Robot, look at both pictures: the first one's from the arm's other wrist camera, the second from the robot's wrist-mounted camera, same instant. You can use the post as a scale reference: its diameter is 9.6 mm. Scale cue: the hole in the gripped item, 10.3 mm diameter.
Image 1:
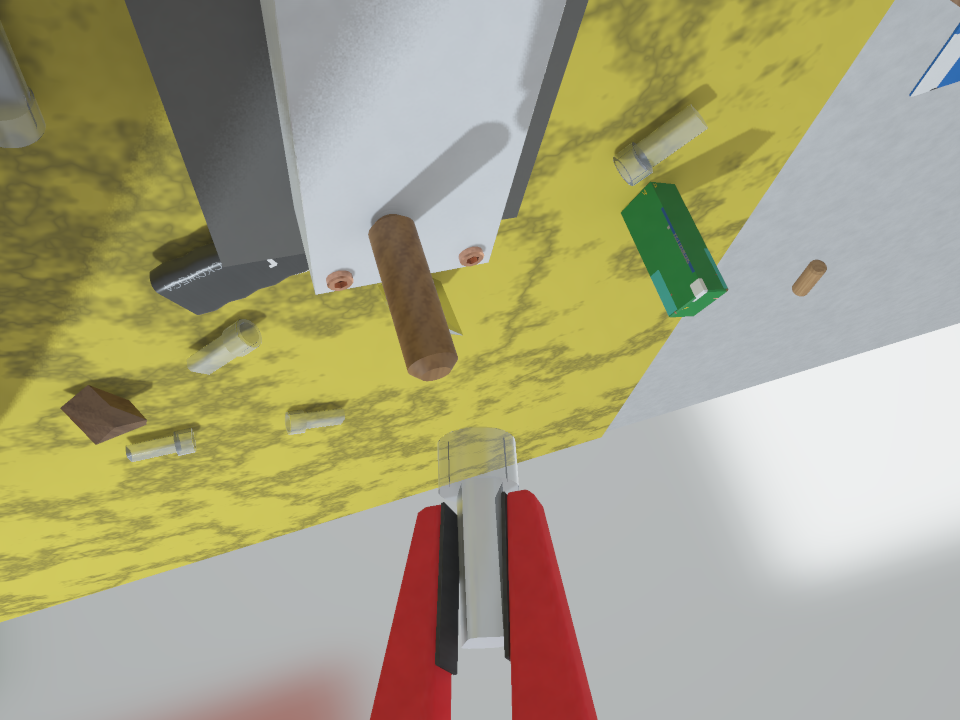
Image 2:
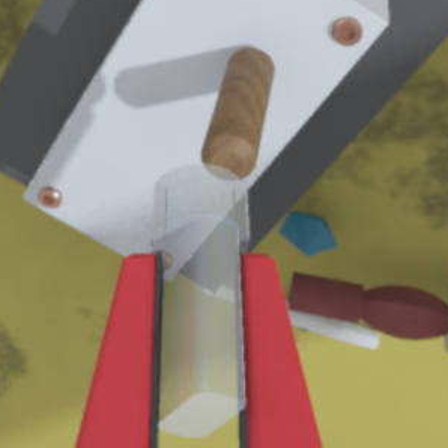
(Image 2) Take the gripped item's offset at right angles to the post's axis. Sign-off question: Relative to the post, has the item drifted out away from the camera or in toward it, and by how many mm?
In toward the camera, 4.0 mm

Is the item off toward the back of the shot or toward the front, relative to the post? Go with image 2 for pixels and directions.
Toward the front

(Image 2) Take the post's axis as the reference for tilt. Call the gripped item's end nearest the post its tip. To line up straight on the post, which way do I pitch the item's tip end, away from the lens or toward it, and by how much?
Away from the lens, 11°

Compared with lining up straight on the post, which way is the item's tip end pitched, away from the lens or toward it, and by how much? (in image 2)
Toward the lens, 11°

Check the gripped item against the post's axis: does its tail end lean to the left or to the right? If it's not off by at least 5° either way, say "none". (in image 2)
right

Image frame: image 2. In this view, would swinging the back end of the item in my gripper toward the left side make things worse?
No

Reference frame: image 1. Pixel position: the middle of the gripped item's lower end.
(476, 442)

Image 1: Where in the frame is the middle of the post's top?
(435, 374)

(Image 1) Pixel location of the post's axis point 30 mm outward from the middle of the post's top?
(485, 536)

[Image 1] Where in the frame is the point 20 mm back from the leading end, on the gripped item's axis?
(482, 554)

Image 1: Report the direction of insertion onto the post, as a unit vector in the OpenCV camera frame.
[-0.30, -0.89, 0.36]

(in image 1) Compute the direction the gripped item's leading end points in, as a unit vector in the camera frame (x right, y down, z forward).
[-0.05, -0.86, 0.50]

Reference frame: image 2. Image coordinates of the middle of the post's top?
(226, 164)

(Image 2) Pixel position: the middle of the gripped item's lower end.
(200, 192)

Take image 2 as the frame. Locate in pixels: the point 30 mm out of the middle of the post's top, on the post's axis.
(192, 298)

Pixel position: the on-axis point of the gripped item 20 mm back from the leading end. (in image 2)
(200, 314)

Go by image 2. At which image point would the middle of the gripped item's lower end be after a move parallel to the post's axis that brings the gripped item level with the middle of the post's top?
(214, 141)

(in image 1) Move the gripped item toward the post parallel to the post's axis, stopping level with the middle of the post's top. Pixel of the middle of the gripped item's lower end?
(455, 375)
